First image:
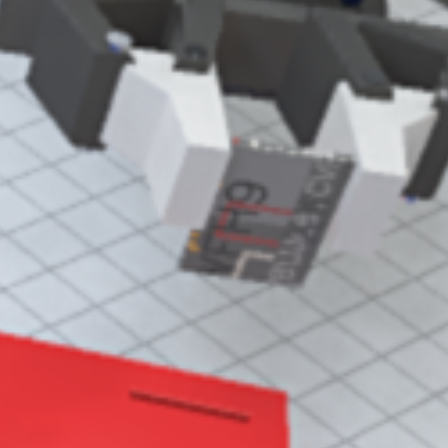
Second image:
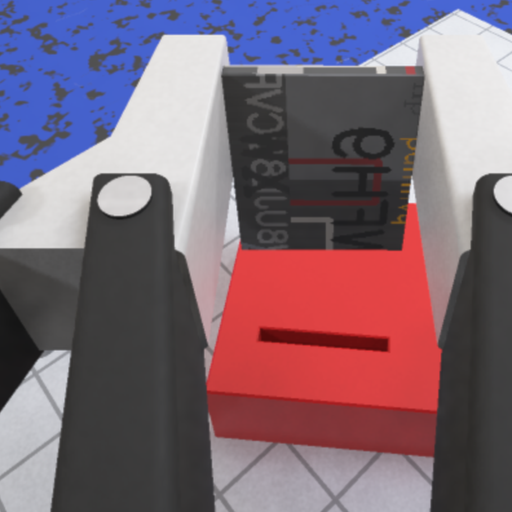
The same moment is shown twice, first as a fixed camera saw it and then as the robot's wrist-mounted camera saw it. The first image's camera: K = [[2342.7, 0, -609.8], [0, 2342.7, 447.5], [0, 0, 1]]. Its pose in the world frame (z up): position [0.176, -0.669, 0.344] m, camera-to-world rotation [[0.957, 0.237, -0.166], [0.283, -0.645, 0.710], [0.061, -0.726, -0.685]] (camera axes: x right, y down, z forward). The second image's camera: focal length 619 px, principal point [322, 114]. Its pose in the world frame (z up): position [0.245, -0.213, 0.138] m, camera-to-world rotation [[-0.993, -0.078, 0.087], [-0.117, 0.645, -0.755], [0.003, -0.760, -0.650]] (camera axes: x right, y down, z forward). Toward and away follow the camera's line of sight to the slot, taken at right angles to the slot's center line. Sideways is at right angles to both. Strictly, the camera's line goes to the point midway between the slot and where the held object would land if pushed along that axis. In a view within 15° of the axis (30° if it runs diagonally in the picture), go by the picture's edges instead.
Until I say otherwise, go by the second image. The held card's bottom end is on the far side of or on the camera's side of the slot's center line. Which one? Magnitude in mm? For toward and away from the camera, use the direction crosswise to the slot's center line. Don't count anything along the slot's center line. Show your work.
The second image: lower end at [321, 245], slot at [323, 339]
The first image: lower end at [239, 277], slot at [190, 406]
Let g be the gap along the axis, d the offset away from the second image's camera, and s the offset to the right in the second image
s ≈ -0.3 mm
In the second image it looks 13.3 mm out along the axis: 0.49 g + 0.87 d = 13.3
In the first image it looks 27.0 mm out along the axis: 0.79 g - 0.59 d - 0.18 s = 27.0
Solving: g = 32.0 mm, d = -2.8 mm
Final answer: 2.8 mm to the camera's side

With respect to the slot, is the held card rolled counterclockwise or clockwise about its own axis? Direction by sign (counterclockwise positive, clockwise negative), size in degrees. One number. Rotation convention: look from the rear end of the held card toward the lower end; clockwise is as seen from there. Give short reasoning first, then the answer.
Across its lower end, its midline runs from [242, 245] to [401, 245]
Matched to the slot, that would run from [243, 239] to [401, 251]
So it's rolled about 5° counterclockwise
Final answer: 5

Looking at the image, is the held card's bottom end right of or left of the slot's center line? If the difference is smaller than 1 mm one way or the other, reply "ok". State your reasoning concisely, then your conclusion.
Lower end at [321, 245], slot at [323, 339]
Gap along the axis ≈ 32.1 mm
Pushed straight in, it lands at [321, 353]
Its miss has a component of 1.6 px left
Scale that way ≈ 5.37 px/mm
Offset = 1.6 / 5.37 = 0.3 mm
Final answer: ok
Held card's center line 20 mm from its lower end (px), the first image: [271, 198]
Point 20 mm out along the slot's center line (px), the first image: [220, 332]
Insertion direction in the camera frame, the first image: [-0.06, 0.73, 0.68]
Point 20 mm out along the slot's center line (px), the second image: [323, 276]
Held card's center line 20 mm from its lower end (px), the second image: [322, 145]
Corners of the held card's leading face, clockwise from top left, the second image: [243, 239], [400, 240], [402, 251], [241, 250]
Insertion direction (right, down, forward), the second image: [0.00, 0.76, 0.65]
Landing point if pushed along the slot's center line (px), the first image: [191, 397]
